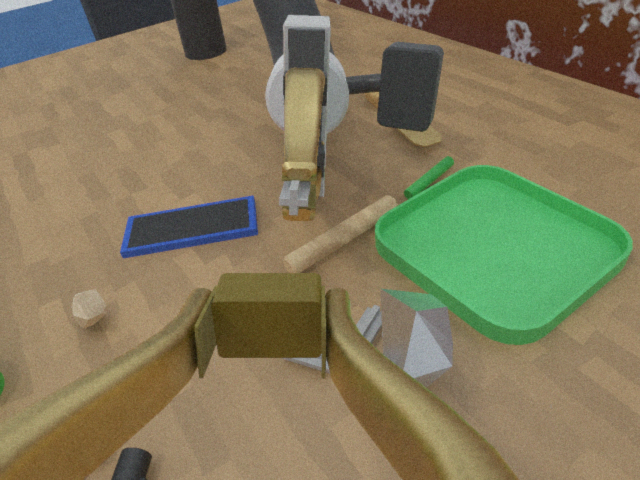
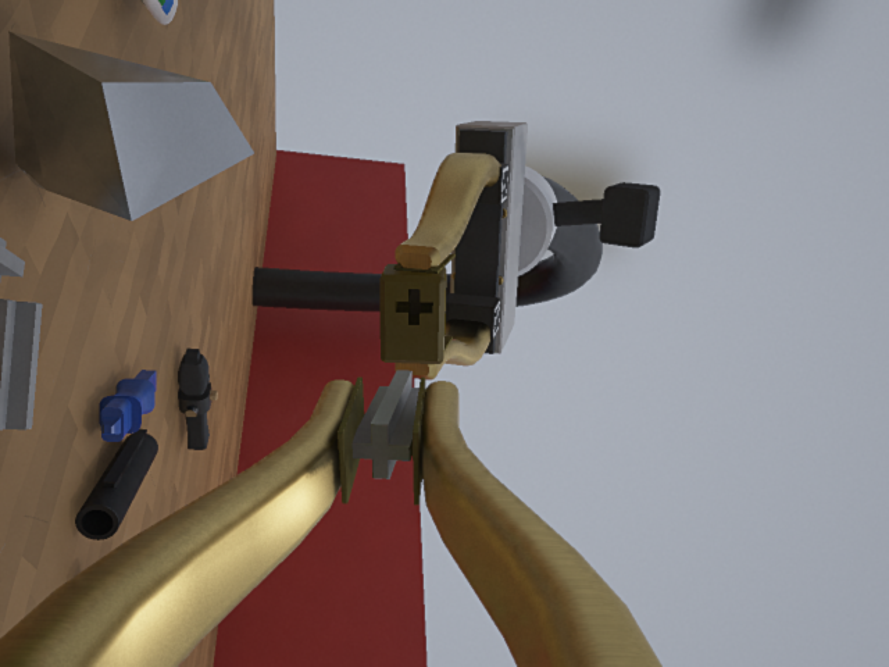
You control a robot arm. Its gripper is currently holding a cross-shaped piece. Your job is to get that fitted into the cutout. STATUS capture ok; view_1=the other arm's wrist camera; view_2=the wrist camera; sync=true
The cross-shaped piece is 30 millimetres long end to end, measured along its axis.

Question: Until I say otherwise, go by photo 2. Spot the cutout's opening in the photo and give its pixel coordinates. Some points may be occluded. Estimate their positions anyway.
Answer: (414, 307)
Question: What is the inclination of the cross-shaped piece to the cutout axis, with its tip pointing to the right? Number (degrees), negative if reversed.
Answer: 5
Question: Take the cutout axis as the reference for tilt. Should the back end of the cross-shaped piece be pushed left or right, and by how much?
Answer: Right, 5°
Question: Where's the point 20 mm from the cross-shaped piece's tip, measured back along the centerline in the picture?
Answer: (389, 430)
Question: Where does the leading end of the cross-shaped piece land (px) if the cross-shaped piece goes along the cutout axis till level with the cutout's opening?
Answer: (420, 311)
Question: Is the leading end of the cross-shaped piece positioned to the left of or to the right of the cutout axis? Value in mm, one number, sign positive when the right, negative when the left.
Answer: 2
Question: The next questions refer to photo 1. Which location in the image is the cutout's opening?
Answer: (288, 295)
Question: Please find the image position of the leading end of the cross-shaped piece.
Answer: (293, 202)
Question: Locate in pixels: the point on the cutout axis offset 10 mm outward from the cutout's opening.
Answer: (290, 277)
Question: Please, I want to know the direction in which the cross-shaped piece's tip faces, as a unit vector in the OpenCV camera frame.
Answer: [-0.03, 0.44, -0.90]
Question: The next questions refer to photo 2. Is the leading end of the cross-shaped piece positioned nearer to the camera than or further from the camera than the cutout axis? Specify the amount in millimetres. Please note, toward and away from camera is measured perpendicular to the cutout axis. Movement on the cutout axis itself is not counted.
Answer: 1 mm further
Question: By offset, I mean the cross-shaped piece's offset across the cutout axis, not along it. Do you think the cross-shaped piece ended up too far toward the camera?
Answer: No
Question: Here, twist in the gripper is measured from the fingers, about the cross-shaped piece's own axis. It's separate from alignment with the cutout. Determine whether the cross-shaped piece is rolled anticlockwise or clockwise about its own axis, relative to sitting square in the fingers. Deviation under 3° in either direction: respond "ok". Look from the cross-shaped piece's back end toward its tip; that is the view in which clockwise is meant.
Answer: ok
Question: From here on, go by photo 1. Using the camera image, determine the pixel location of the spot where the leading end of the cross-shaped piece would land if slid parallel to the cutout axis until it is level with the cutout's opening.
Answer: (283, 290)
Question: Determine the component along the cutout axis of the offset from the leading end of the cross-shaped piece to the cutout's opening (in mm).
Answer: 63
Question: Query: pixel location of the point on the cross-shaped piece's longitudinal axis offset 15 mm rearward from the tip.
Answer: (296, 190)
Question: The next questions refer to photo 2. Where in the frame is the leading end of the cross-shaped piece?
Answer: (404, 393)
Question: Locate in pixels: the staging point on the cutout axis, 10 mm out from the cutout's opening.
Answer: (411, 317)
